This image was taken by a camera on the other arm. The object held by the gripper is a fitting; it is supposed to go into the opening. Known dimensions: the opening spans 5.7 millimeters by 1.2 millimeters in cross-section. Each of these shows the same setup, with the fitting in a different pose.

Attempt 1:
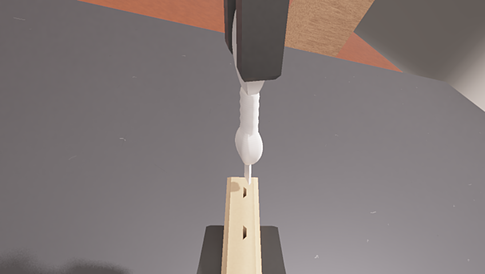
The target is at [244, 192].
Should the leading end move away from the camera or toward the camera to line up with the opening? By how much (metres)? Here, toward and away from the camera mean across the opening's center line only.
toward, 0.004 m
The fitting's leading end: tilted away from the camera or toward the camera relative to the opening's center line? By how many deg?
0 degrees

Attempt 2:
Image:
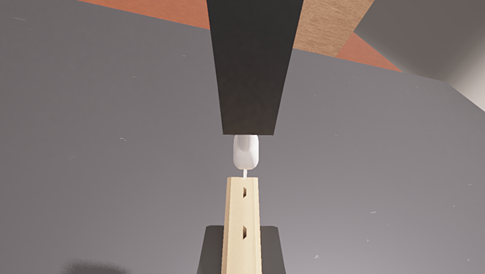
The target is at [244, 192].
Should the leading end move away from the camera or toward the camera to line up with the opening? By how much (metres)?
0.000 m
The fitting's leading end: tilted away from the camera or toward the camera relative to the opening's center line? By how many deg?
away, 24 degrees

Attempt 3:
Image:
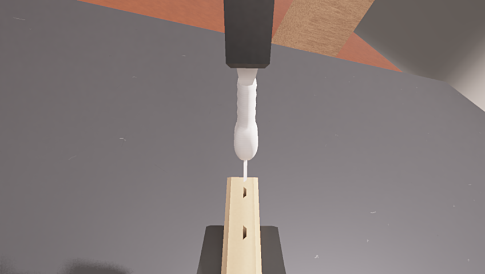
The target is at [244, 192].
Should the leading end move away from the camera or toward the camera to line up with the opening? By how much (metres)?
0.000 m
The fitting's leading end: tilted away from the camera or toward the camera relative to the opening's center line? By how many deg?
0 degrees

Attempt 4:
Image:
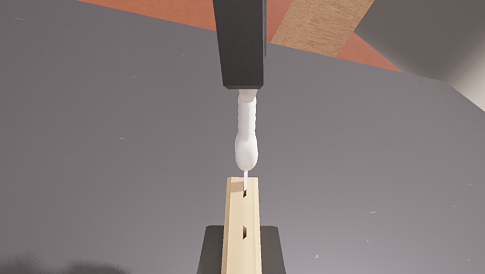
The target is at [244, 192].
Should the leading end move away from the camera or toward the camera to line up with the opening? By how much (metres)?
toward, 0.003 m
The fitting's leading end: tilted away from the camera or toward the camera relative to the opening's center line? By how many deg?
0 degrees

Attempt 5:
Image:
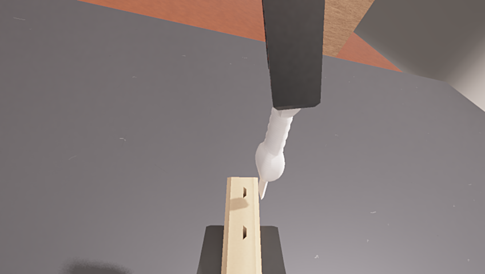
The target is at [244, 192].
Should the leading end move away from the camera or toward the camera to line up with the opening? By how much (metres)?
away, 0.003 m
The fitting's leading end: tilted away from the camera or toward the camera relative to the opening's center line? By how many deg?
away, 7 degrees
